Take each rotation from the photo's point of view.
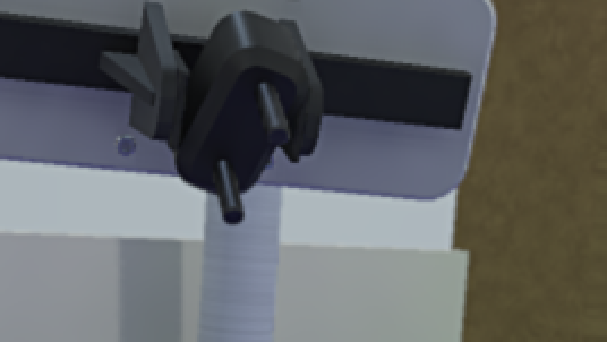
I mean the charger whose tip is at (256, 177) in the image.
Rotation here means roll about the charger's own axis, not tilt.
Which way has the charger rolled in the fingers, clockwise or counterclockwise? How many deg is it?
clockwise, 16°
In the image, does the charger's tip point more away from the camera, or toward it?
toward
